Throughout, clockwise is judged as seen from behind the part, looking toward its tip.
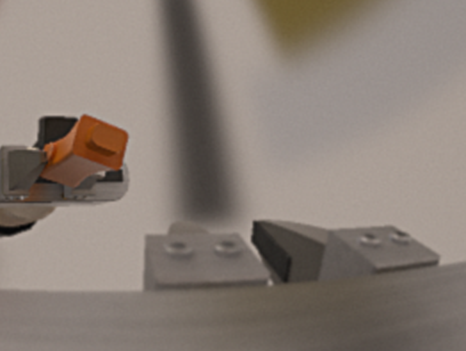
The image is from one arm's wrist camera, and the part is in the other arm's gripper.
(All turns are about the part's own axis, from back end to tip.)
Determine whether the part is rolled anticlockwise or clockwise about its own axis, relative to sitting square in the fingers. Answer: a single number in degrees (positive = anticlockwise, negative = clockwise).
19
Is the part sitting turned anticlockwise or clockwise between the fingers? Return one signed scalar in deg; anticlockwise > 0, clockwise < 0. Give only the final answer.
19
